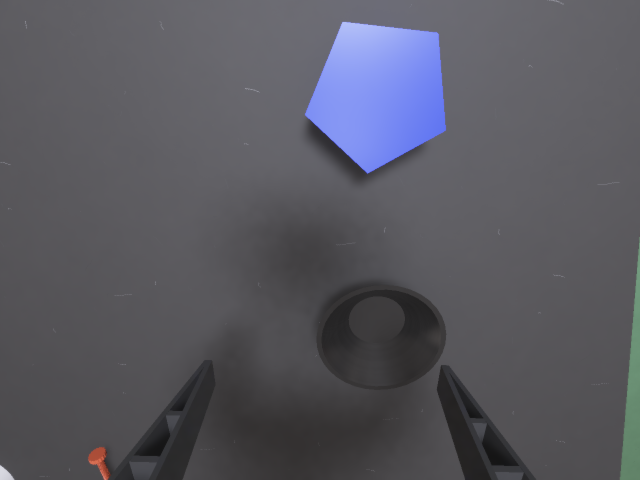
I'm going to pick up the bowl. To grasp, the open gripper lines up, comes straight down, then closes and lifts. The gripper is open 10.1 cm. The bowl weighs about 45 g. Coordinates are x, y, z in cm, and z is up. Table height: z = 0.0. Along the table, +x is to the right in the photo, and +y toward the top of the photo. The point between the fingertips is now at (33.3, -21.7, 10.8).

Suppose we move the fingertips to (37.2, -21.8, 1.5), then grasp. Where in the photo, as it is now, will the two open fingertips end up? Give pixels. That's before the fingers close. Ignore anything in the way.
(310, 276) and (458, 279)

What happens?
It slips out as the fingers close.
